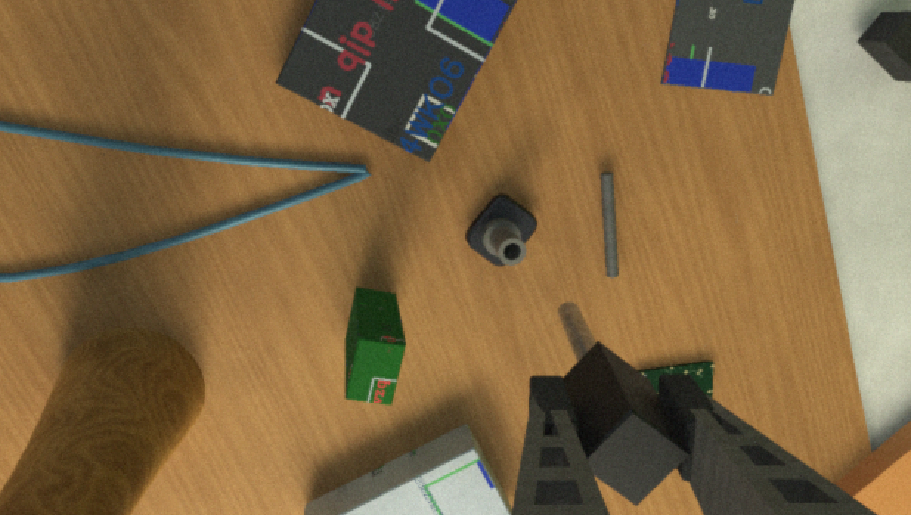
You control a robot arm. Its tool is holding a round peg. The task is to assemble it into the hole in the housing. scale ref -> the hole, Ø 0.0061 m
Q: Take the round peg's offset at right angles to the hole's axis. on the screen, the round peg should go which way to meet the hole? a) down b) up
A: a
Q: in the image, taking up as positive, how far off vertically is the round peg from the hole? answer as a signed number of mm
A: +3.5 mm
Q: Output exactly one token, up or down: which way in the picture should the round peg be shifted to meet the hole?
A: down
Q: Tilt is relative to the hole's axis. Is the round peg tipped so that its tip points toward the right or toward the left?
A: Its tip points toward the right.
